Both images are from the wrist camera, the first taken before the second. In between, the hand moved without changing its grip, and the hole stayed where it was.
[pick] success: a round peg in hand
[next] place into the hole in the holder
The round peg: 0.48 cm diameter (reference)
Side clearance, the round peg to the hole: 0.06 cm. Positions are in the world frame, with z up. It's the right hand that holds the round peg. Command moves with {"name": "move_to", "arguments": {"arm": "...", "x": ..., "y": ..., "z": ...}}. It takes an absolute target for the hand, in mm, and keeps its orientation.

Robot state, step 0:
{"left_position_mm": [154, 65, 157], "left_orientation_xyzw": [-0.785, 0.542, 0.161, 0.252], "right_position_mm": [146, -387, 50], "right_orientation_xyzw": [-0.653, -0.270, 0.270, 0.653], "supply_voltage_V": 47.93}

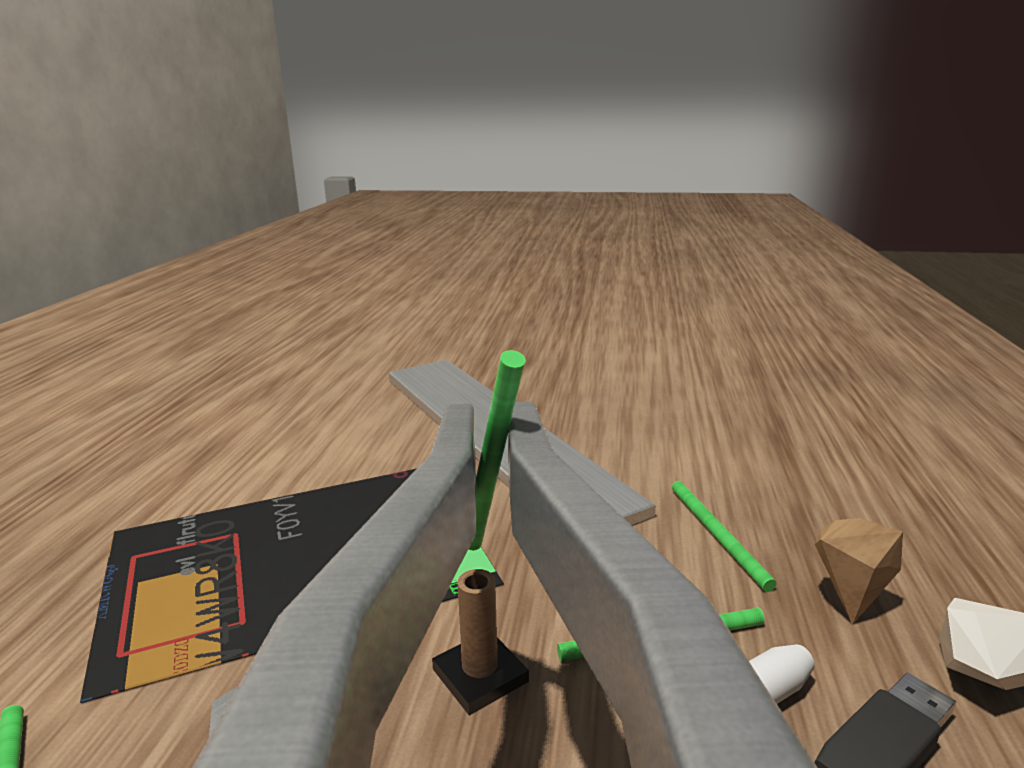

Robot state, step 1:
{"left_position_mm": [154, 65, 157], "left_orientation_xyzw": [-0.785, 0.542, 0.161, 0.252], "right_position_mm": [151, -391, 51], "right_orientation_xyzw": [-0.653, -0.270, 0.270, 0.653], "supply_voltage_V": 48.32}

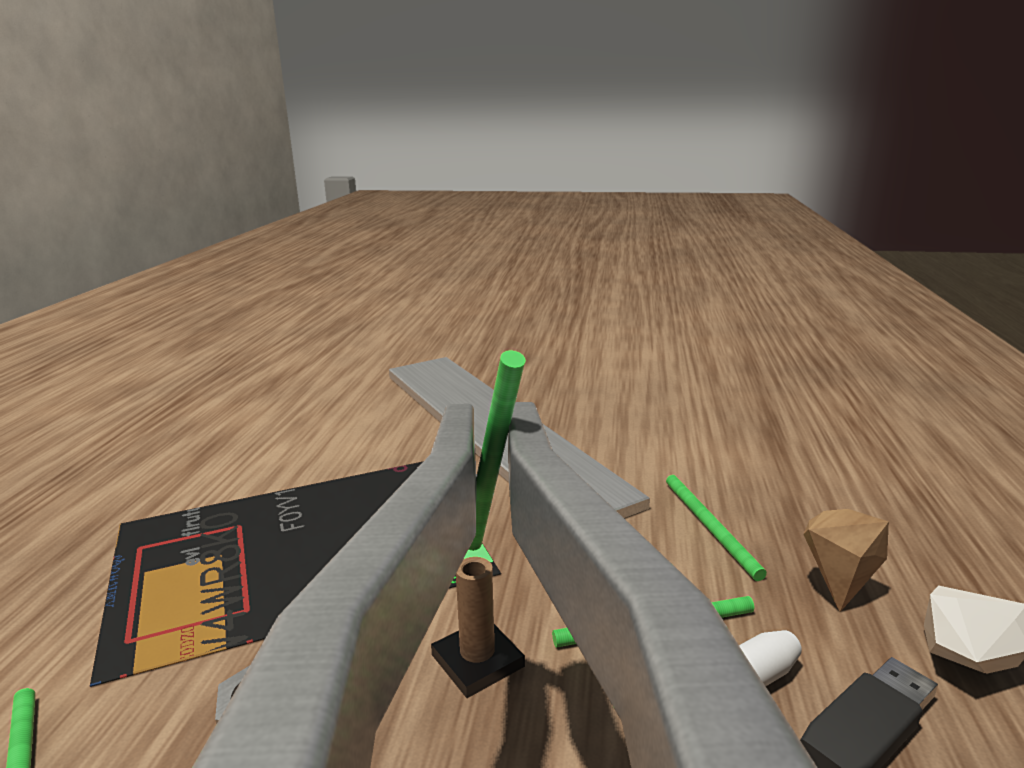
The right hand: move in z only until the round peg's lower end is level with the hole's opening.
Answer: {"name": "move_to", "arguments": {"arm": "right", "x": 151, "y": -391, "z": 40}}
